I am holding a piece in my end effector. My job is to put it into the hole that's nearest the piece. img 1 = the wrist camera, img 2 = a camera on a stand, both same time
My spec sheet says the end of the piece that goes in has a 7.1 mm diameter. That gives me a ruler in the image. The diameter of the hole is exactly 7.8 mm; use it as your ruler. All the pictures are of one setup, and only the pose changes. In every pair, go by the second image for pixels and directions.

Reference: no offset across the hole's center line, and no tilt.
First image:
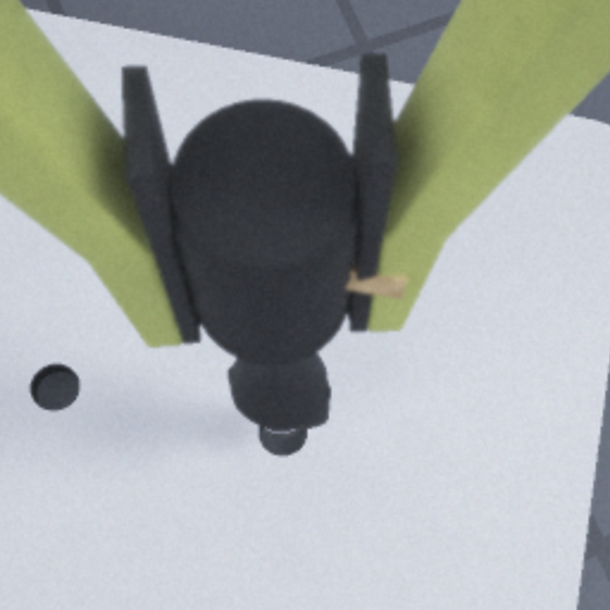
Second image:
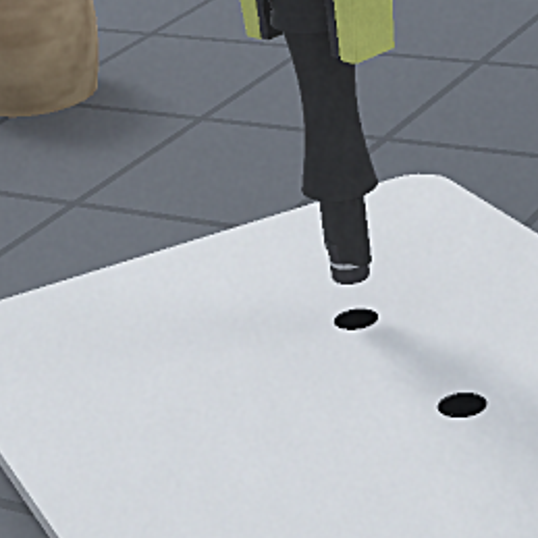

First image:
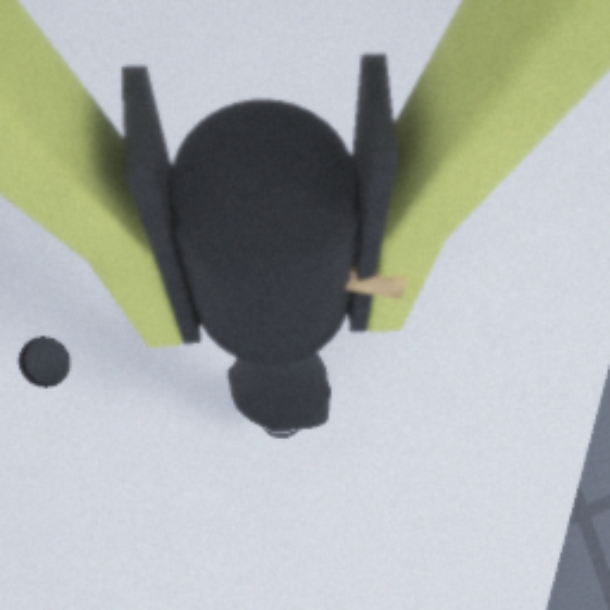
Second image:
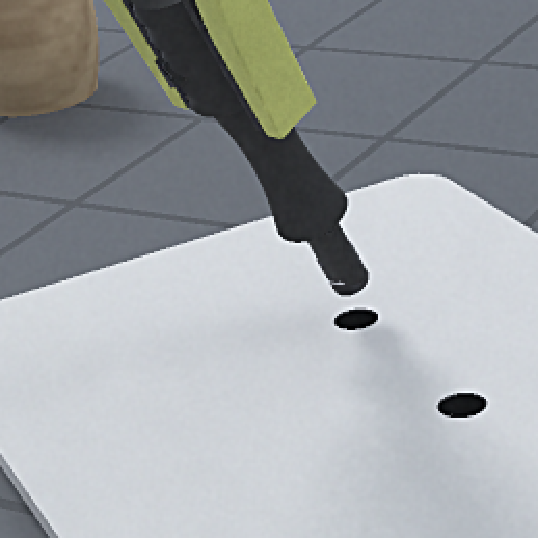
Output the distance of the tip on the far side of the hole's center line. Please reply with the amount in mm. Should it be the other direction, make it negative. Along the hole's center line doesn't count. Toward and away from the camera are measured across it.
+0.1

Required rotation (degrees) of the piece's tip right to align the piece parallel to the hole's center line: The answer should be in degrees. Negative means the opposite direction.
-17.7
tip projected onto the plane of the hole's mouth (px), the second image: (356, 318)

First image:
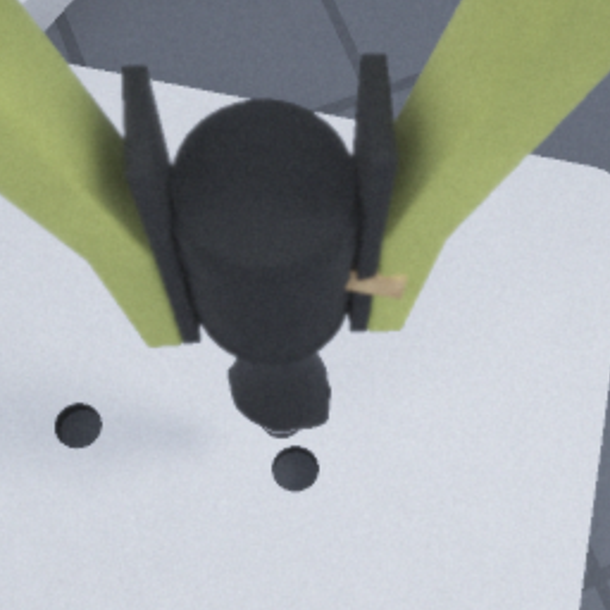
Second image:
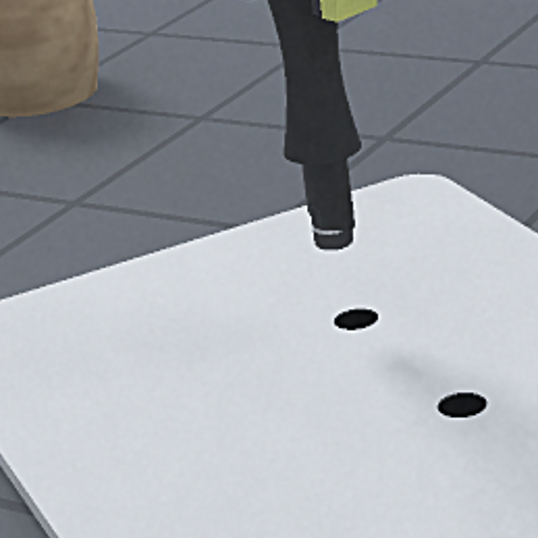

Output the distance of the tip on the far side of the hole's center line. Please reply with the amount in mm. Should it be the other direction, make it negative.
-4.1

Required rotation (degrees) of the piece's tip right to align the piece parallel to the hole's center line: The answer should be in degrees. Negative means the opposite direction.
0.0
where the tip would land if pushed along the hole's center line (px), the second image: (345, 330)

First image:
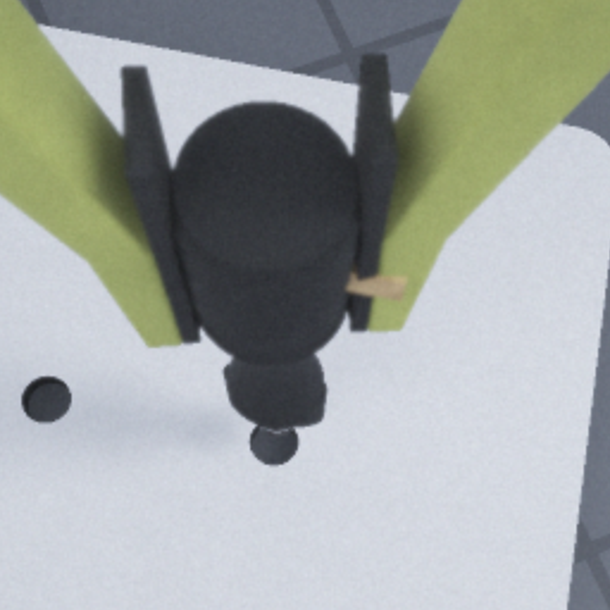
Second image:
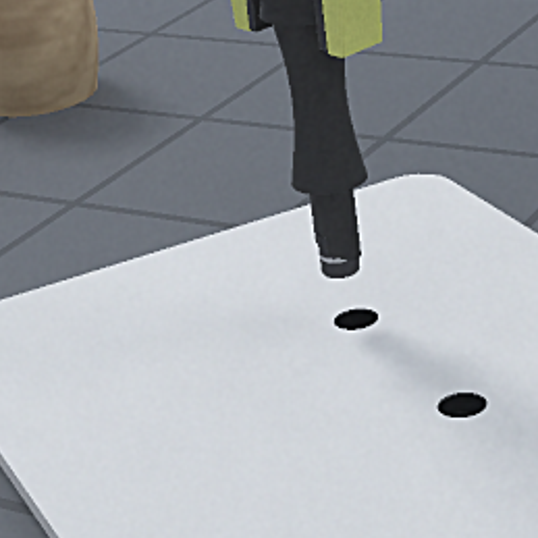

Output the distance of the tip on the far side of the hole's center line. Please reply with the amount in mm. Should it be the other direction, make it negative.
-0.4

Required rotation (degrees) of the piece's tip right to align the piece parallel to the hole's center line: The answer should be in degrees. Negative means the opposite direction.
0.0
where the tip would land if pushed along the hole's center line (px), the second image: (347, 321)

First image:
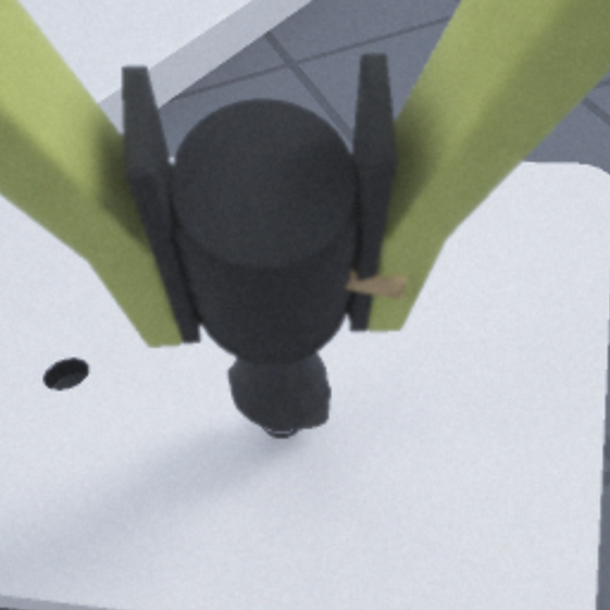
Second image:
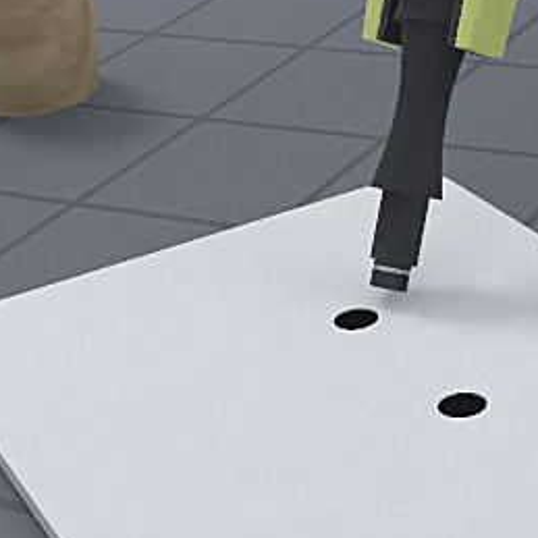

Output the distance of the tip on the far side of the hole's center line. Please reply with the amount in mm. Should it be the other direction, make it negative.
+6.5

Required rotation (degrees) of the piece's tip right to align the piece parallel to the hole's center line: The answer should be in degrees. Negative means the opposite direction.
+17.5
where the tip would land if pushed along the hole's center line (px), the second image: (389, 299)
